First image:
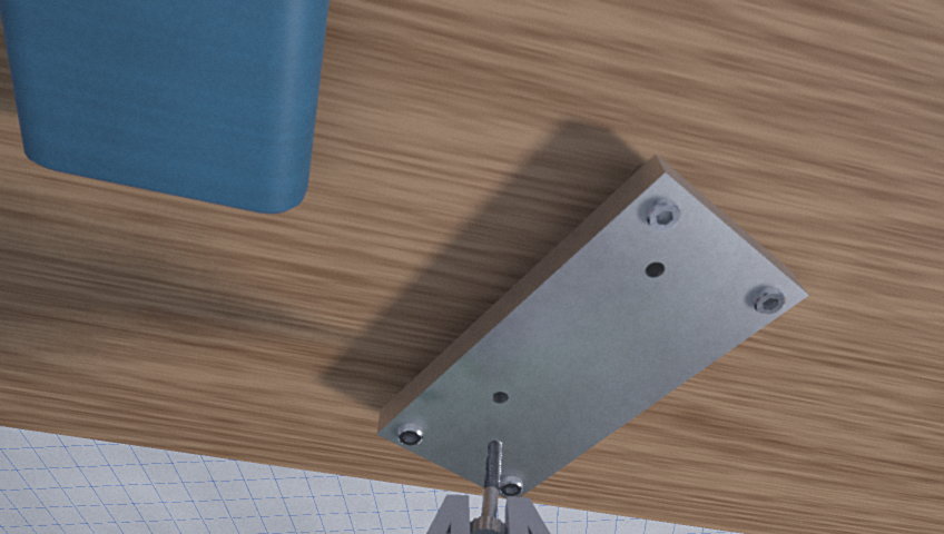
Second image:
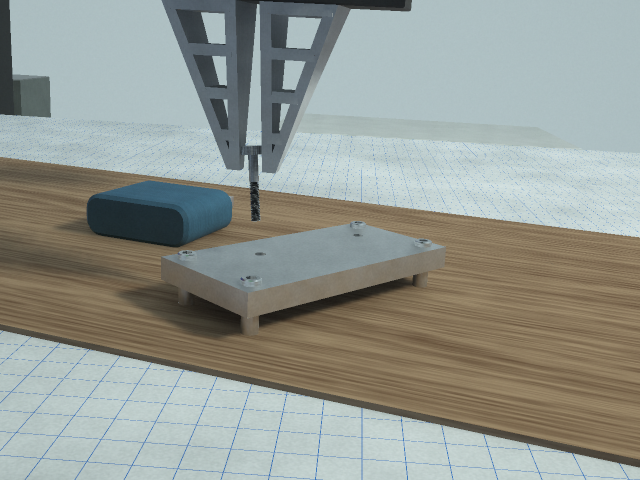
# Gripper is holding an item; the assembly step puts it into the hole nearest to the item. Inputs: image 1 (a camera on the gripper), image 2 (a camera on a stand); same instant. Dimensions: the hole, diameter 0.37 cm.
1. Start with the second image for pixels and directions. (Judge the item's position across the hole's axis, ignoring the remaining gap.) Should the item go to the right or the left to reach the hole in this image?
The right
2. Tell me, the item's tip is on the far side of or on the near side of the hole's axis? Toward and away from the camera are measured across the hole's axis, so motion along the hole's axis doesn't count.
Near side
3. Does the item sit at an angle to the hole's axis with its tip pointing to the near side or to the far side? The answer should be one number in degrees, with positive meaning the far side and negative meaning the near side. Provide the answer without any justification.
-6
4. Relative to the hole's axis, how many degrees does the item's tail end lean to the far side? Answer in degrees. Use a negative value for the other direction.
+6
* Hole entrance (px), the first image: (500, 397)
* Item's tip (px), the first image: (495, 444)
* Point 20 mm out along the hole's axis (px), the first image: (503, 476)
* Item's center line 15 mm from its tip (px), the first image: (489, 505)
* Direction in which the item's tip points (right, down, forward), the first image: [0.10, -0.51, 0.85]
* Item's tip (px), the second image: (255, 220)
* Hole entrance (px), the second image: (260, 254)
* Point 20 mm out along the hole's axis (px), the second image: (262, 190)
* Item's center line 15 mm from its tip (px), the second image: (253, 171)
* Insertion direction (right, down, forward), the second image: [-0.05, 0.97, 0.25]
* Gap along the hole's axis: 10.9 mm
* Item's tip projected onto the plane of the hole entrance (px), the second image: (254, 255)
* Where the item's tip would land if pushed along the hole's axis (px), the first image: (493, 404)
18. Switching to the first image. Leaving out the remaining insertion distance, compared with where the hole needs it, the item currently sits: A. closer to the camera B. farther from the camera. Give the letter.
B
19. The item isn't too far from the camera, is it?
Yes, it is.
